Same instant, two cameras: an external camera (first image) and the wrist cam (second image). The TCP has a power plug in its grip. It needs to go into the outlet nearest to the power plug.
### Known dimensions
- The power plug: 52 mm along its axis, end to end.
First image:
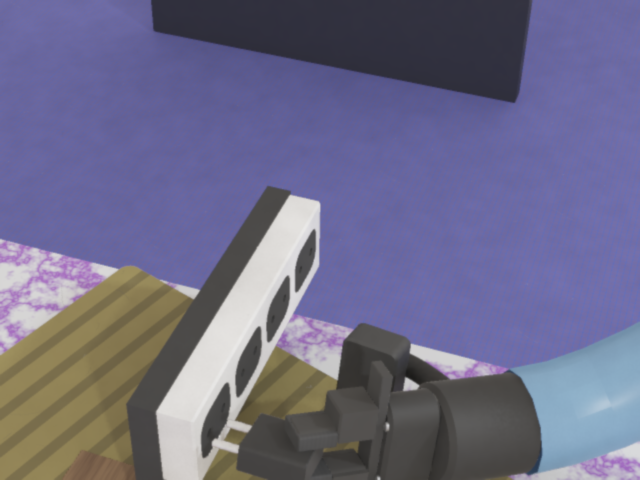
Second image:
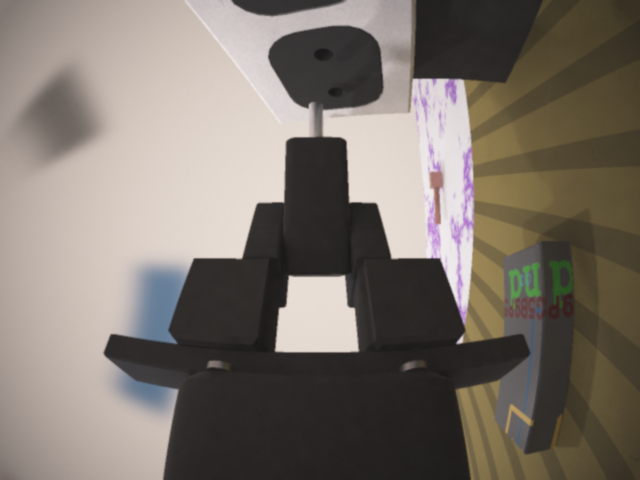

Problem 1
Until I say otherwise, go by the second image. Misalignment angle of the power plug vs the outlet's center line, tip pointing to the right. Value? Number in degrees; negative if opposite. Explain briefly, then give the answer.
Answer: Tip at x=316, y=120
50 mm back along its center line: x=317, y=268
If it were straight, that would be at x=312, y=268
The difference has a component of 4.4 px to the right
At about 3.35 px/mm, that's 4.4 / 3.35 = 1.3 mm
Its rear end leans asin(1.3 / 50) = 1° that way, so its tip points to the left
So: -1

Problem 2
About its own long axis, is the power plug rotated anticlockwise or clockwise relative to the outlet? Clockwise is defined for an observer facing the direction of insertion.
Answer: clockwise

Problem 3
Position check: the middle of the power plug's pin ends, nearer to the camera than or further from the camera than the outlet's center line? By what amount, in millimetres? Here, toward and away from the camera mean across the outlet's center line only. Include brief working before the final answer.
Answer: The second image: tip at x=316, y=120, outlet at x=330, y=74
The first image: tip at x=220, y=432, outlet at x=216, y=420
Let g be the gap along the axis, d the offset away from the second image's camera, and s the offset to the right in the second image
s ≈ -4.4 mm
In the second image it looks 15.9 mm out along the axis: 0.75 g + 0.66 d + 0.02 s = 15.9
In the first image it looks 3.9 mm out along the axis: 0.96 g - 0.23 d + 0.18 s = 3.9
Solving: g = 8.4 mm, d = 14.7 mm
So: further, 14.7 mm

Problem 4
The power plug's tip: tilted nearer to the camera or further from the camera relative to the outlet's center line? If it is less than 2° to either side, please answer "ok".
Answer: ok
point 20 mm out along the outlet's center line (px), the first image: x=250, y=430
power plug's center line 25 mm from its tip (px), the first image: x=265, y=445
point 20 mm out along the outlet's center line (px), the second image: x=330, y=127
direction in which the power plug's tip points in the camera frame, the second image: [-0.01, -0.99, 0.13]
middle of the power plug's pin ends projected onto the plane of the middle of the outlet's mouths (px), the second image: x=316, y=100
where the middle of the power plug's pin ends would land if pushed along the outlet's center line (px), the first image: x=205, y=428

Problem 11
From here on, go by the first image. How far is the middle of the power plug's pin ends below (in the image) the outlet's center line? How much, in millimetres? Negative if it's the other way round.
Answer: +5.5
